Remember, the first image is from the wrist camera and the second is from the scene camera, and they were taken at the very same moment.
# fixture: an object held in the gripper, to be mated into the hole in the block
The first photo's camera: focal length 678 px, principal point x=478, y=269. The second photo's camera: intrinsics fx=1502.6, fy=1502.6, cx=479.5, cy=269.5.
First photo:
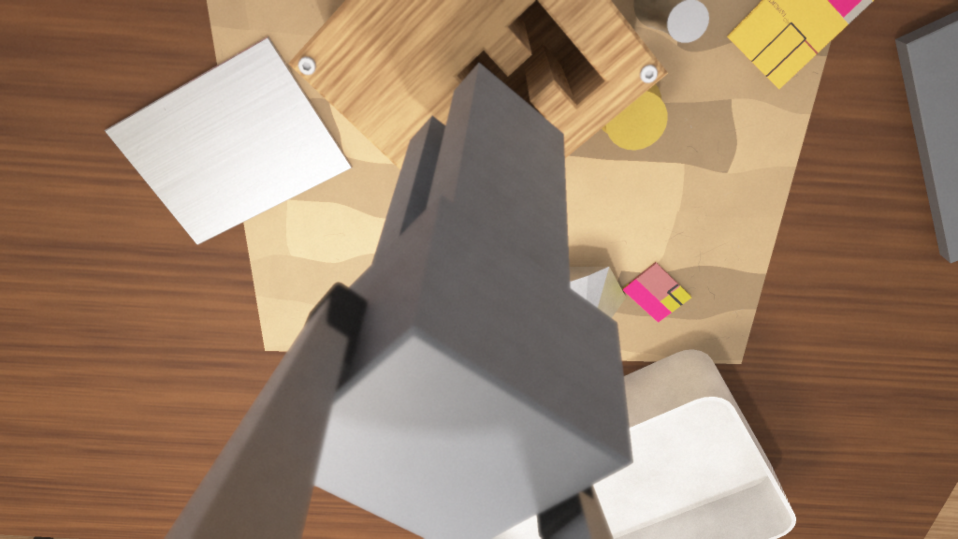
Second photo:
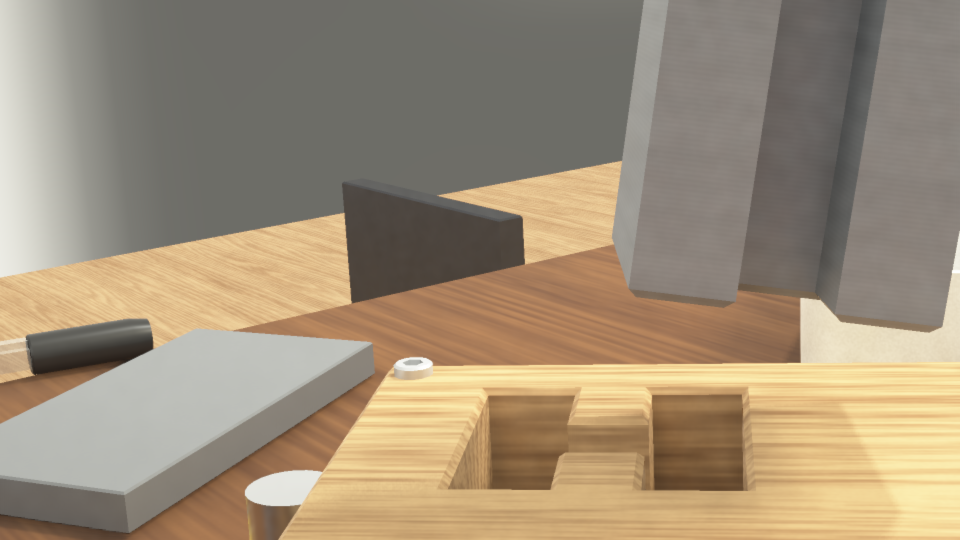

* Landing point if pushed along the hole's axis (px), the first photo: x=486, y=116
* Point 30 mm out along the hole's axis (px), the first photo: x=535, y=102

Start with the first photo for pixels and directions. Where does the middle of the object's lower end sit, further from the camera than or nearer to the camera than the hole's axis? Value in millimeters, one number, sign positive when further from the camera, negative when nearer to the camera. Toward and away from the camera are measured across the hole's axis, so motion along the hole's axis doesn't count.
13

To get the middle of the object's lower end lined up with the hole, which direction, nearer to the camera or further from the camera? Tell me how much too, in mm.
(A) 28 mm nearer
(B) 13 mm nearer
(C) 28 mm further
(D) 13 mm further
B
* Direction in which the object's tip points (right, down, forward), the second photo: [-0.12, 0.98, 0.19]
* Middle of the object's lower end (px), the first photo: x=486, y=135
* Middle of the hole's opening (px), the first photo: x=531, y=78

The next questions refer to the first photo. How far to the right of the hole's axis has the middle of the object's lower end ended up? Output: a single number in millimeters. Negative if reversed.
-18

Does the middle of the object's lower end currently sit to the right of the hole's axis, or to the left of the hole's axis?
Left

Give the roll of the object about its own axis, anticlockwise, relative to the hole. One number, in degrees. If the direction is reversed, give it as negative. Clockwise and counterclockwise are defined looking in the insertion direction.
6

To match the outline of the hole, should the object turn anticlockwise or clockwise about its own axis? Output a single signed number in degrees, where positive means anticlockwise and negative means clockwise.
-6
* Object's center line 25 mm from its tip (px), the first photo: x=480, y=172

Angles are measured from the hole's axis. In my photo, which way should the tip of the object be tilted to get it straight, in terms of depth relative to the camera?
Away from the camera

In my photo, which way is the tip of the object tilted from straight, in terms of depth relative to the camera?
Toward the camera
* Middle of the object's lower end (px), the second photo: x=760, y=286

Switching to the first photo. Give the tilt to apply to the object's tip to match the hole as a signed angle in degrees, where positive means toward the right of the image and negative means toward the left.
-5°

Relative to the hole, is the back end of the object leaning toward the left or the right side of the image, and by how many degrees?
Toward the left side, 5 degrees
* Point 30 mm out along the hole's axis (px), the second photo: x=596, y=229
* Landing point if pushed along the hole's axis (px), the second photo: x=761, y=436
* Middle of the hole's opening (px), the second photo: x=604, y=433
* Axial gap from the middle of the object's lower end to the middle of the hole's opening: 22 mm
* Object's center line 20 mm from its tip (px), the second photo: x=782, y=141

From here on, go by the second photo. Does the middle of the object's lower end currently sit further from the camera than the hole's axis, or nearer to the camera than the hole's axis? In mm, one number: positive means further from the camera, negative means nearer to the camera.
-1
